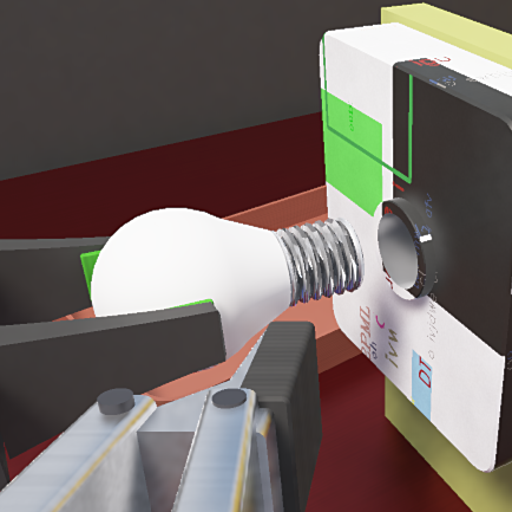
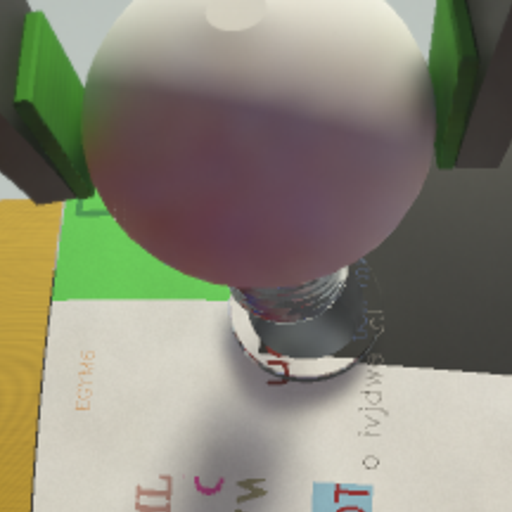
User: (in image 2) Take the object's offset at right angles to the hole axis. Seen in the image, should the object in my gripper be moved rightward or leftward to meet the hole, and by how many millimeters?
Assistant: Rightward, 3.9 mm

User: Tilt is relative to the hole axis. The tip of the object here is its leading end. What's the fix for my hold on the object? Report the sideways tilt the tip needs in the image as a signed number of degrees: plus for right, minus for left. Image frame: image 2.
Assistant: -3°

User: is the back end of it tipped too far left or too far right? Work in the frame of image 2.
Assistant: left

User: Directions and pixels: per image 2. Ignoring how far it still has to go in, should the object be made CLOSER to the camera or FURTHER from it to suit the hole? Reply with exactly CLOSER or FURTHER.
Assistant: CLOSER

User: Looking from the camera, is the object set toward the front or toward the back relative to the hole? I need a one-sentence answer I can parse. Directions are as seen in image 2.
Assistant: It is set toward the back.

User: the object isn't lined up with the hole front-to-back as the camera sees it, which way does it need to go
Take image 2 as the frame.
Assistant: forward, toward the camera
